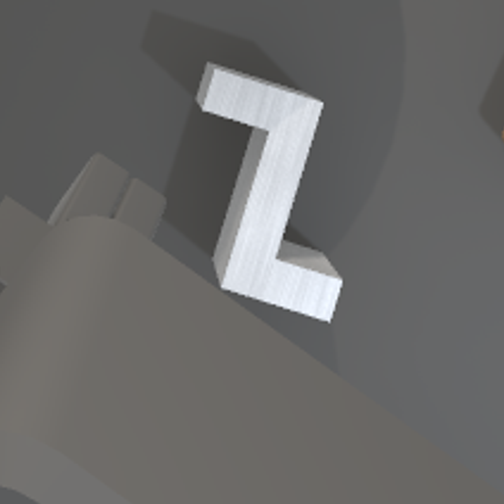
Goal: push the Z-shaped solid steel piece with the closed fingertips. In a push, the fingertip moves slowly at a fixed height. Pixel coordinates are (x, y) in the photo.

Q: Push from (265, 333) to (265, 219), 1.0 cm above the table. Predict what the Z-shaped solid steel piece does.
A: It slides along with almost no turn.
